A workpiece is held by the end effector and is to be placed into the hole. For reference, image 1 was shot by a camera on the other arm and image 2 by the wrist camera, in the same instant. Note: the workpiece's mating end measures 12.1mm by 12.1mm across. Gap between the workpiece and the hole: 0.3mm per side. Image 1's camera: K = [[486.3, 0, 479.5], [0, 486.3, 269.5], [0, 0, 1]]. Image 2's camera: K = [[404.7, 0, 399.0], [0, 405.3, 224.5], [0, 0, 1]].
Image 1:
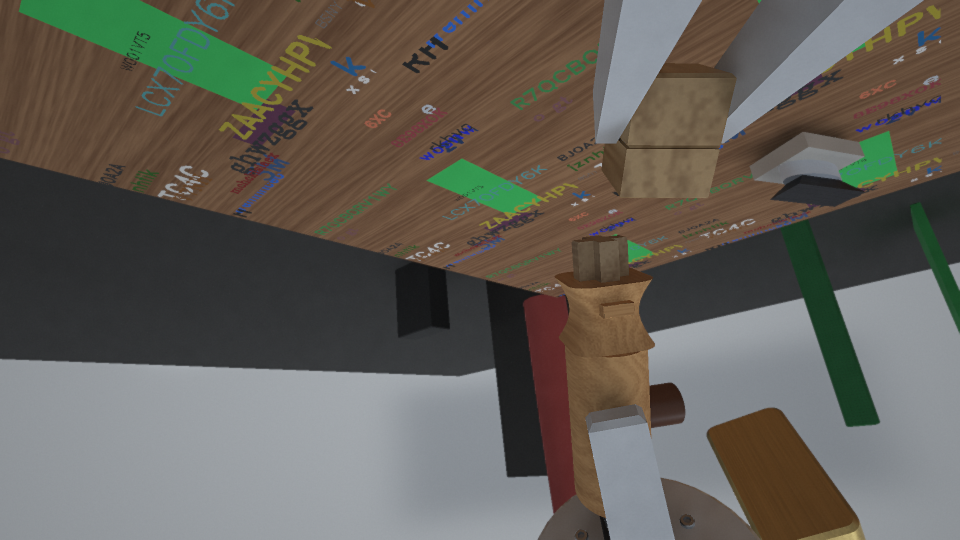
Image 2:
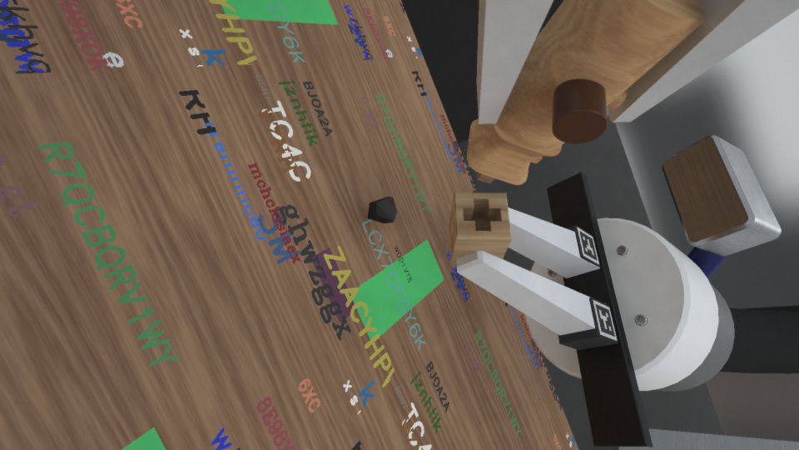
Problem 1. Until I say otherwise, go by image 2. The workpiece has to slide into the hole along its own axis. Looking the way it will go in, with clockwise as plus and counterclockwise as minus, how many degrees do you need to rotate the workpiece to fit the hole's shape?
-8°
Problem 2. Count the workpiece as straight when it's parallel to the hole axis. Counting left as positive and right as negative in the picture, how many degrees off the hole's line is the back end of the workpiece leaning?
-19°
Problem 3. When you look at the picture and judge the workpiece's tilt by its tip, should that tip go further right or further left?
The tip should go further right.
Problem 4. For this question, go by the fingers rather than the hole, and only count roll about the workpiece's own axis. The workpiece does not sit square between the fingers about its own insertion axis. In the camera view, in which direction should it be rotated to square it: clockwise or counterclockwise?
Counterclockwise
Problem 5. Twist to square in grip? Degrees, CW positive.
-11°
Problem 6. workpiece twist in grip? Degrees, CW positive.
+11°
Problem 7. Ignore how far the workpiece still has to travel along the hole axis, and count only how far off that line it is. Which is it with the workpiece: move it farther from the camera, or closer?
Move it closer to the camera, 9.1 mm.
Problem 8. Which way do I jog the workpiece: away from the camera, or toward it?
toward
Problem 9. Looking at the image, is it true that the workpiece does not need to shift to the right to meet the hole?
No
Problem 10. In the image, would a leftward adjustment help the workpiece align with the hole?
No
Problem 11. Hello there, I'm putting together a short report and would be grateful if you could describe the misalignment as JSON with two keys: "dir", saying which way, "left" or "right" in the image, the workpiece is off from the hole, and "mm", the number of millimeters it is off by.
{"dir": "left", "mm": 3.3}
